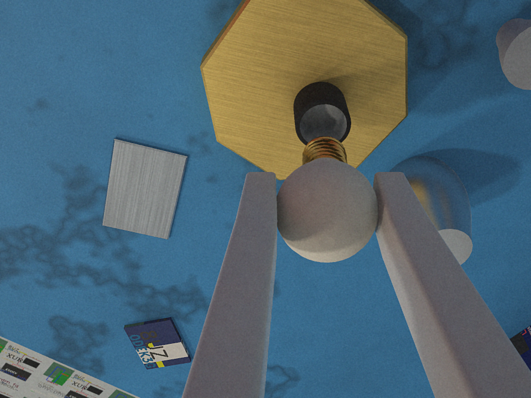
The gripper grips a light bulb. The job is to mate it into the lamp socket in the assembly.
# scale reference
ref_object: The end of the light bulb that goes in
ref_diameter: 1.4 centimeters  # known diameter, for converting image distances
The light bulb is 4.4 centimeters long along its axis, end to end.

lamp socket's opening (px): (323, 126)
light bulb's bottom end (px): (324, 154)
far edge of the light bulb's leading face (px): (327, 172)
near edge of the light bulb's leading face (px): (320, 135)
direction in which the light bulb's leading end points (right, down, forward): [0.07, -0.56, 0.82]
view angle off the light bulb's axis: 30°
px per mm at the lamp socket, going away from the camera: 2.7
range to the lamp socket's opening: 18.0 cm
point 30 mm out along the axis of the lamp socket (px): (332, 174)
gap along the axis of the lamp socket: 10 mm
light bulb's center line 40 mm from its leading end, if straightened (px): (338, 232)
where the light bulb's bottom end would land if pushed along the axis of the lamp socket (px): (321, 140)
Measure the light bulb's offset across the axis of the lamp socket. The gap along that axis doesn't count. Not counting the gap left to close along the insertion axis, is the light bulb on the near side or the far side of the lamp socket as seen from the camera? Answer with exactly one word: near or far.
far
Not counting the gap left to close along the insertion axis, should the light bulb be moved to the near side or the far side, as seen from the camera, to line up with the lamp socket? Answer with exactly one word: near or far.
near
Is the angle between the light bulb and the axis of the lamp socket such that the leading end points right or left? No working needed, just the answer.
right
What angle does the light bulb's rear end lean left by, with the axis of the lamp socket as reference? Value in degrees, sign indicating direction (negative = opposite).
4
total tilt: 4°
